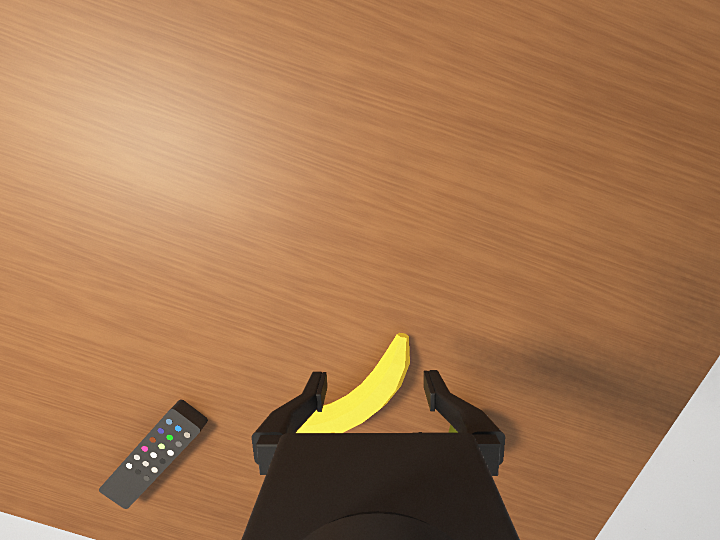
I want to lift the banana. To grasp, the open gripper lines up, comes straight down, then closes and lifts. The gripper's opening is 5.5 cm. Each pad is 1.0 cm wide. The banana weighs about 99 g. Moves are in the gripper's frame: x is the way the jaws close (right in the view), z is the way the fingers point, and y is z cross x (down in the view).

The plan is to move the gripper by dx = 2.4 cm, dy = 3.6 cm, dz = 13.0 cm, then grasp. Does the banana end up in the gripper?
No.

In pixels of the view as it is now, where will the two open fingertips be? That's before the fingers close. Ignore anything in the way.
(370, 338) and (425, 337)
